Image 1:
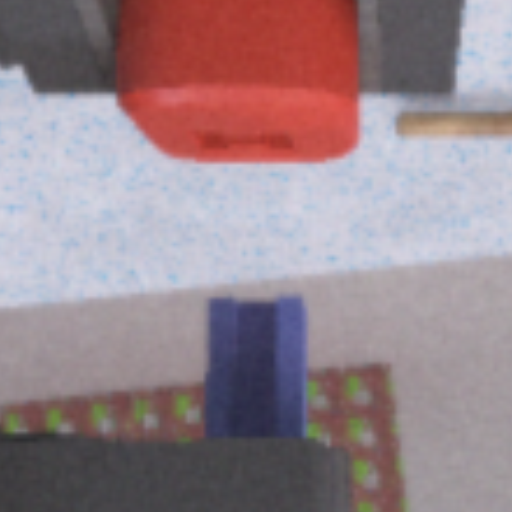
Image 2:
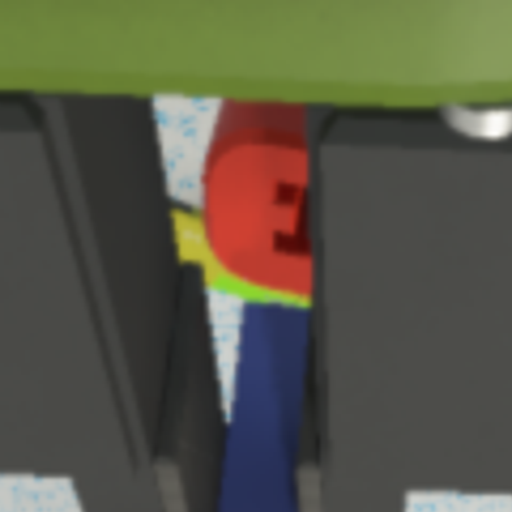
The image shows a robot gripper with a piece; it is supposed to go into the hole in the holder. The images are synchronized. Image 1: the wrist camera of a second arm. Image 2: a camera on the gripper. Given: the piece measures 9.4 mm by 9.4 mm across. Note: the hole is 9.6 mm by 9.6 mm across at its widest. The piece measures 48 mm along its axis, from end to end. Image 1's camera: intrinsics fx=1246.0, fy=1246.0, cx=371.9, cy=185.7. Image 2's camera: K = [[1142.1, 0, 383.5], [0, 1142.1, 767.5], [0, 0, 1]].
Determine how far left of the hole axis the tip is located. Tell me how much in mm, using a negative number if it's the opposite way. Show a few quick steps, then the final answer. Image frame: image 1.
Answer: Tip at (258, 303), hole at (243, 143)
Gap along the axis ≈ 16.6 mm
Pushed straight in, it lands at (261, 144)
Its miss has a component of 17.9 px right
Scale that way ≈ 9.62 px/mm
Offset = 17.9 / 9.62 = 1.9 mm
=> -1.9
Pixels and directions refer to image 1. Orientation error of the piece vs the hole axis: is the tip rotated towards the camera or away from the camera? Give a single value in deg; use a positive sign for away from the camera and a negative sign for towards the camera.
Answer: 5
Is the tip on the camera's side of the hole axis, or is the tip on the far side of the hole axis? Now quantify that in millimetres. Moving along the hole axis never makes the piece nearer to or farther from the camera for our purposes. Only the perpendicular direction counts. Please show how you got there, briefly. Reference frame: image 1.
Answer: Image 1: tip at (258, 303), hole at (243, 143)
Image 2: tip at (283, 335), hole at (312, 224)
Let g be the gap along the axis, d the offset away from image 1's camera, and s the offset to the right in image 1
s ≈ 1.9 mm
In image 1 it looks 16.4 mm out along the axis: 0.98 g + 0.19 d = 16.4
In image 2 it looks -0.6 mm across the axis (right is positive): -1.0 d + 0.02 s = -0.6
Solving: g = 16.6 mm, d = 0.6 mm
=> Far side, 0.6 mm
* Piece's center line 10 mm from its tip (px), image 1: (257, 402)
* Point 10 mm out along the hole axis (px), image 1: (241, 238)
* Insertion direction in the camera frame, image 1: [0.00, -0.99, 0.15]
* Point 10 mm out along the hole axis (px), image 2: (300, 284)
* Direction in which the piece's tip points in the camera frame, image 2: [0.03, -0.91, 0.41]
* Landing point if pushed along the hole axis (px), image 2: (304, 235)
